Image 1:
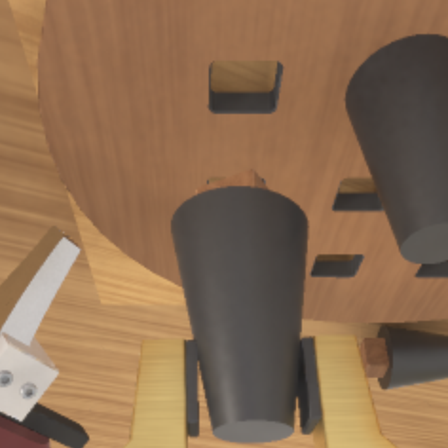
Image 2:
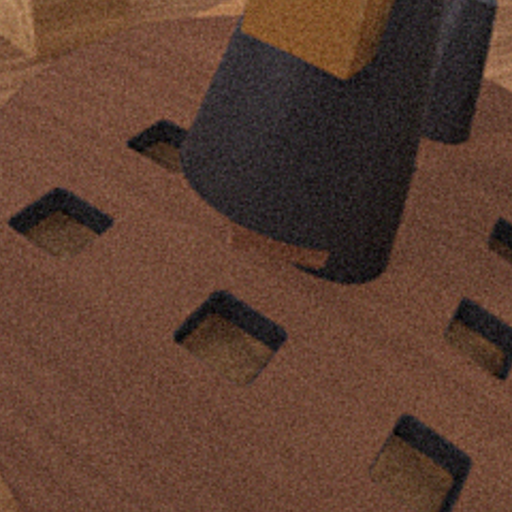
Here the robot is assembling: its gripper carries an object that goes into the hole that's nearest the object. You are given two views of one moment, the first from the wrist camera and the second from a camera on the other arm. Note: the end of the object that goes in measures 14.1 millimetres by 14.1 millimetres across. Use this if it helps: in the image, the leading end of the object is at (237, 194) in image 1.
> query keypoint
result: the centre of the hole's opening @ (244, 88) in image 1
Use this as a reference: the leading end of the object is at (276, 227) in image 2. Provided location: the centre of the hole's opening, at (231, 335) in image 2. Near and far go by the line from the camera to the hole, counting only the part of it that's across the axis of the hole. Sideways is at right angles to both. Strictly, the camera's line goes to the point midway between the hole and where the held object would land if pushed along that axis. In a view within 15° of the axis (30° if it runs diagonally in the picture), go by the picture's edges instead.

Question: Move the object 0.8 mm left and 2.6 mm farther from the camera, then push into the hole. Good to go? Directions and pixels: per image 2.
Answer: Not yet. Twist the object 28.1° clockwise, as seen from its back end. Then make that move, and slide it straight in.
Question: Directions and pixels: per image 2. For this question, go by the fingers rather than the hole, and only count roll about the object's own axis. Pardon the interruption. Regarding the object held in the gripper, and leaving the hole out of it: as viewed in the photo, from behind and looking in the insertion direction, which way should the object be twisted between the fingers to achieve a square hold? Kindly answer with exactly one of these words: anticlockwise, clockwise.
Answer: clockwise
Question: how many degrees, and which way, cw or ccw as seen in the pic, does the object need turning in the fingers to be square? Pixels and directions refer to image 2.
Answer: 28.1° cw
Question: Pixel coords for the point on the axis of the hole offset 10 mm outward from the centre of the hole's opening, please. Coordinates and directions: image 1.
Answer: (245, 120)
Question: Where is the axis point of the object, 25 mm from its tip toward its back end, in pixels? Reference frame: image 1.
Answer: (244, 295)
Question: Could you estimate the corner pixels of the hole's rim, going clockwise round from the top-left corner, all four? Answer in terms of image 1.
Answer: (211, 62), (282, 62), (274, 112), (210, 112)
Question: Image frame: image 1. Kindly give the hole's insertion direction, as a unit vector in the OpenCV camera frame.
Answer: [0.00, -0.89, 0.46]
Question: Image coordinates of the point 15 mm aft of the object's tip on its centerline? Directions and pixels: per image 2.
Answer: (305, 145)
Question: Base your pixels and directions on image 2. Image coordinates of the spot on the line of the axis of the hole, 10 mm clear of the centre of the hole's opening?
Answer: (244, 300)
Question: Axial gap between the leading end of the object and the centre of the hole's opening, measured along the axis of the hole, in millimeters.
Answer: 29.9 mm
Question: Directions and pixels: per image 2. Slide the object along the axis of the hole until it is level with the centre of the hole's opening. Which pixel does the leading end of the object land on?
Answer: (232, 347)
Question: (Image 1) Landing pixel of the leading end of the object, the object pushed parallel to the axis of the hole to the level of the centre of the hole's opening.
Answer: (234, 93)
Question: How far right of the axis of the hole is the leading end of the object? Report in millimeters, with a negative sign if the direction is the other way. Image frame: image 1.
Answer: -2.4
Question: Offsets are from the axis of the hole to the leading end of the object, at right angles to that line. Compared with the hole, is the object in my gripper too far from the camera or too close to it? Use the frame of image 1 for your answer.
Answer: It's too far from the camera.
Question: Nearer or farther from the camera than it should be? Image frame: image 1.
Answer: farther
